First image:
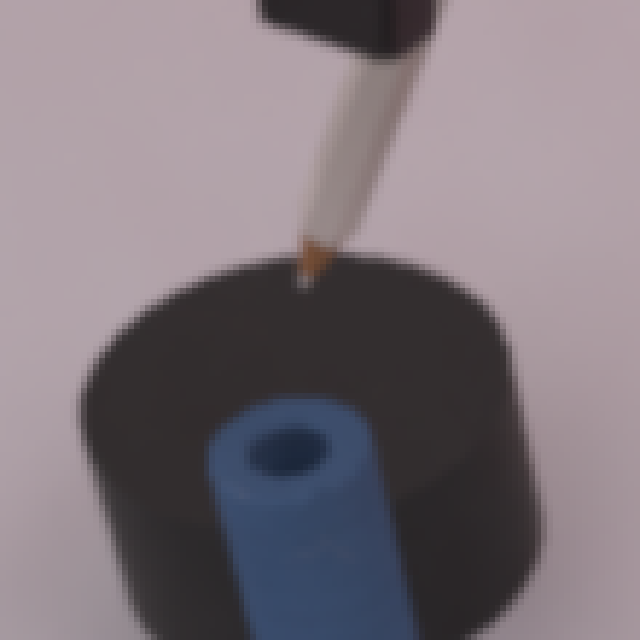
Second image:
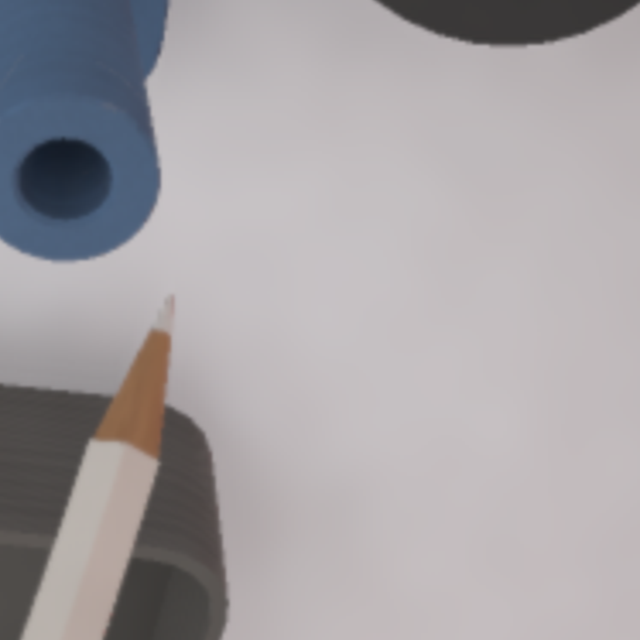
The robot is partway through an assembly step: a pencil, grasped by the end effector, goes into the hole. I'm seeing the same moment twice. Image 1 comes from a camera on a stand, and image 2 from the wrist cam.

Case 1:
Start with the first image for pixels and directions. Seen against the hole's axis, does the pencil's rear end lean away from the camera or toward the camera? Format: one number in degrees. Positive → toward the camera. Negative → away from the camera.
+29

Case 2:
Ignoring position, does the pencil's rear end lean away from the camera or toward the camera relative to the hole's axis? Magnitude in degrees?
toward, 29°

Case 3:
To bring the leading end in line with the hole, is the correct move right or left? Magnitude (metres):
left, 0.0057 m

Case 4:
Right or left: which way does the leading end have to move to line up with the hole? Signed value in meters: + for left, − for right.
+0.0057

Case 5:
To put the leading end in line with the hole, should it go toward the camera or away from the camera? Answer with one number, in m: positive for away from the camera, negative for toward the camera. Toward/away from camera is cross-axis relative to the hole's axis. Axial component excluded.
-0.0071

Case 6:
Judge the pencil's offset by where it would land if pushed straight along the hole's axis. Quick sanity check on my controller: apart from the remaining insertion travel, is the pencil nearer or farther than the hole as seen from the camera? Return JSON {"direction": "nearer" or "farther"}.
{"direction": "farther"}

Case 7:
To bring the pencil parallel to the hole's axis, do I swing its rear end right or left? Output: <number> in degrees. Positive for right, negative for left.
-15
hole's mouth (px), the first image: (289, 447)
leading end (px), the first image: (302, 285)
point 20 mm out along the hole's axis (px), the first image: (255, 307)
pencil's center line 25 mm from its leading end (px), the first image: (342, 180)
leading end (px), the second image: (171, 296)
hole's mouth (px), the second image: (65, 182)
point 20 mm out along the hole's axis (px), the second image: (71, 301)
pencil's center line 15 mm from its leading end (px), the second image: (125, 449)
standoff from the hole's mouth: 0.0165 m
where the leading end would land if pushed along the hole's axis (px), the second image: (157, 199)
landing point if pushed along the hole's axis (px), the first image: (329, 399)

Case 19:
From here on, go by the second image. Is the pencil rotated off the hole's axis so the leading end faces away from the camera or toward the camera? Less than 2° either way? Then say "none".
toward

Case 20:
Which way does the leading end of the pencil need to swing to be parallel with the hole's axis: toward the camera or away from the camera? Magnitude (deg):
away, 26°

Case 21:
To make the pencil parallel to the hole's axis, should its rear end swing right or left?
right

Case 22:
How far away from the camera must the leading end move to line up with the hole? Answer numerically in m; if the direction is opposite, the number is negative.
-0.0028

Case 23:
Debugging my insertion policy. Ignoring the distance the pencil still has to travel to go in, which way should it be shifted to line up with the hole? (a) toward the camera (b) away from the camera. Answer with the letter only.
a
